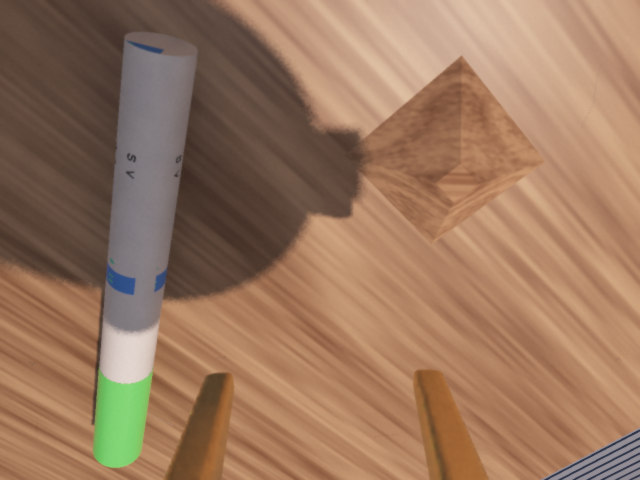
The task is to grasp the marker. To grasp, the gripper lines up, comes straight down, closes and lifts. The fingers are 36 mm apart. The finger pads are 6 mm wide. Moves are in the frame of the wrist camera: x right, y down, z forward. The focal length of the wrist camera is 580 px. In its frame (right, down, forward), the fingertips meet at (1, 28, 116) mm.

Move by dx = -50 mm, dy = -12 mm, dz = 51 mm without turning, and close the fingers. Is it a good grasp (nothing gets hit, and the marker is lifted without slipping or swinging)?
Yes

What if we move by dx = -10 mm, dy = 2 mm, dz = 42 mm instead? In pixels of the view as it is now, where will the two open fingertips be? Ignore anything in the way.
(219, 350) and (351, 347)

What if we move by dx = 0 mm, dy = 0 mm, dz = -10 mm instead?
(225, 393) and (421, 390)

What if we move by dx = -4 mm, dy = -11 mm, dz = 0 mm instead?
(212, 328) and (392, 325)
